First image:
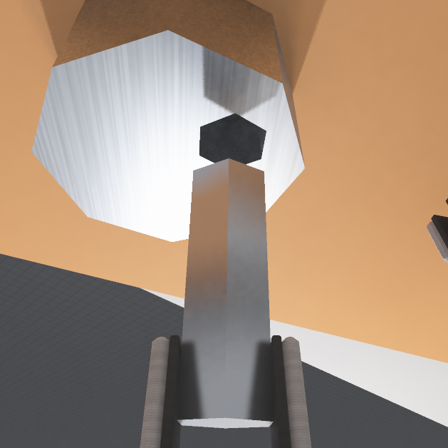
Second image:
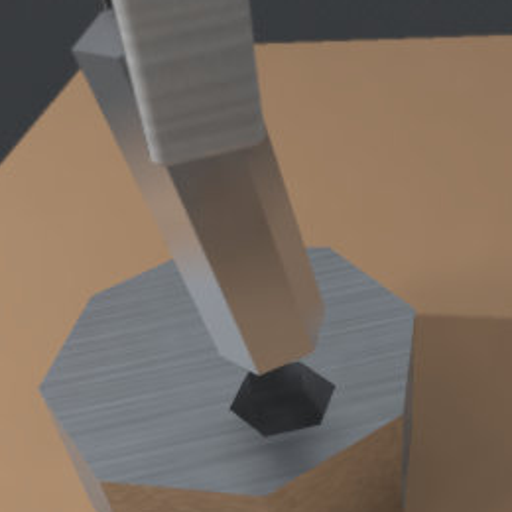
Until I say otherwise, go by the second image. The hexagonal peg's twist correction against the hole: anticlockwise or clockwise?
The twist correction is clockwise.
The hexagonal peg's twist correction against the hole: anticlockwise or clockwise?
The twist correction is clockwise.
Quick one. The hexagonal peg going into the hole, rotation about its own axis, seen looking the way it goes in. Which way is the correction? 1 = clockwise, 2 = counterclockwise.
1
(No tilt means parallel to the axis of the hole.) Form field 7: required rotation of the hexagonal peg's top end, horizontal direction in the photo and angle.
Right, 10°
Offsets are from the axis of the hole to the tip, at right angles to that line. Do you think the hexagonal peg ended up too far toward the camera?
No
